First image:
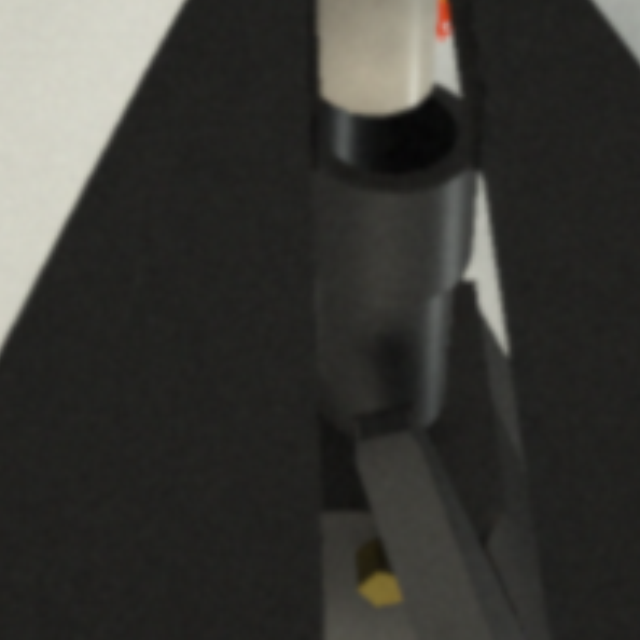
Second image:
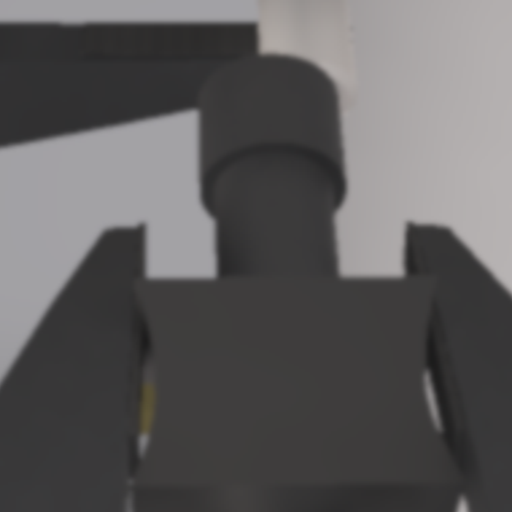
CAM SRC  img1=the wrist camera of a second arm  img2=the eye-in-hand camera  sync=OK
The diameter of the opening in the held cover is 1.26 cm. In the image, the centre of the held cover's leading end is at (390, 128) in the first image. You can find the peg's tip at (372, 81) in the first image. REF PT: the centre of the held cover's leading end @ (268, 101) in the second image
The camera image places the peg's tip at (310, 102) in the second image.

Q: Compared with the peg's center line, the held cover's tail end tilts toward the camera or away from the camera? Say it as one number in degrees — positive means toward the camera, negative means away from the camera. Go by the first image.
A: 0

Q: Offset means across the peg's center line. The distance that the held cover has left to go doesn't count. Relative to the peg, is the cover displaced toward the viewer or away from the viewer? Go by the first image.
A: Toward the viewer
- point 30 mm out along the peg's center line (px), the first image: (363, 307)
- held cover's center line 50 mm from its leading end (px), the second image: (288, 468)
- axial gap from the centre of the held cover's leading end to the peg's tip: 1.3 mm
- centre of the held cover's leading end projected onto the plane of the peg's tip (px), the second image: (268, 93)
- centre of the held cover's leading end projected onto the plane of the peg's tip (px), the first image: (390, 117)

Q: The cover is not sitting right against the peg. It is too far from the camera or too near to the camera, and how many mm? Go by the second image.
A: Too near to the camera, by 1.9 mm.

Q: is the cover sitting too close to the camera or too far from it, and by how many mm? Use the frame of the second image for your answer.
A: too close to the camera, 1.9 mm
